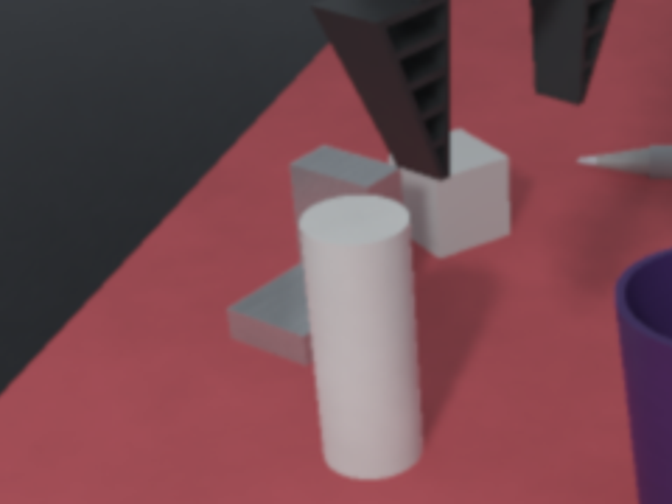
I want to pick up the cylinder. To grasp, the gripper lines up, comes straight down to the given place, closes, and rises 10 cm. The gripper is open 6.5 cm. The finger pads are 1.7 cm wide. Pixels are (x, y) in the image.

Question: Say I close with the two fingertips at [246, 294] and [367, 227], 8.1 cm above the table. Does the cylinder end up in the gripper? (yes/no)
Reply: no
